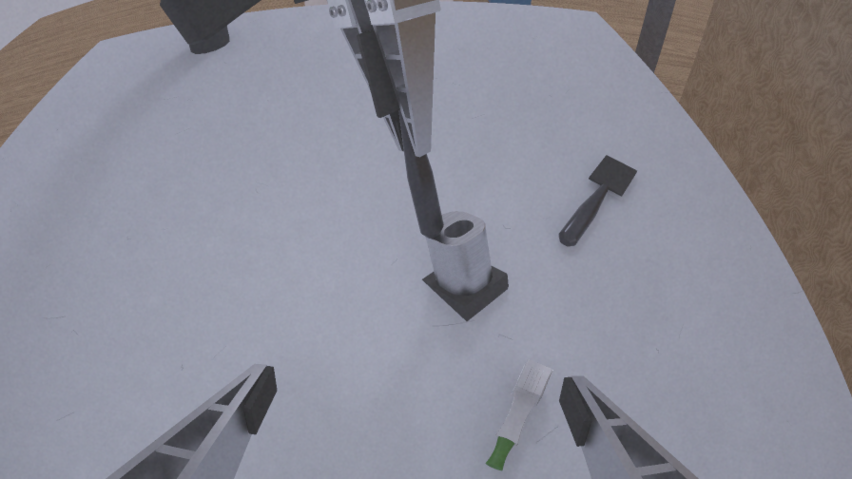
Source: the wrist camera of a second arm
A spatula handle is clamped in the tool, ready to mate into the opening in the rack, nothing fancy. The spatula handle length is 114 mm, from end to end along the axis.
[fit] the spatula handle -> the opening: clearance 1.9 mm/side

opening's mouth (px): (458, 228)
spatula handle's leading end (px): (433, 234)
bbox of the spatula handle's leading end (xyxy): [426, 230, 440, 238]
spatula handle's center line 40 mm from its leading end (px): (418, 169)
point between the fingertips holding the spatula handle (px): (414, 150)
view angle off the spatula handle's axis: 56.7 deg
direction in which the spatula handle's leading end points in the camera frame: [0.19, 0.81, 0.55]
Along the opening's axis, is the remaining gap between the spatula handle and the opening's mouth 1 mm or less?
yes
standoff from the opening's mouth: 0.1 mm
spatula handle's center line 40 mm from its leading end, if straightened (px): (418, 169)
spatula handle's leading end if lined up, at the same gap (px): (458, 228)
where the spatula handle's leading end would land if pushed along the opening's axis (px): (433, 234)
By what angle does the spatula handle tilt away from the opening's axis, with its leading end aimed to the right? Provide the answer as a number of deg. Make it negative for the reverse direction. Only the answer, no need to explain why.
0.0
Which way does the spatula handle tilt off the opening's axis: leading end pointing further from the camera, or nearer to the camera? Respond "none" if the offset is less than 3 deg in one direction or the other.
none
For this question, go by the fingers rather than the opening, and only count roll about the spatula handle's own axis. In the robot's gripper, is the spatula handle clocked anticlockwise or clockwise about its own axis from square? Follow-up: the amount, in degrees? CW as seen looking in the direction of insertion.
0.0 deg
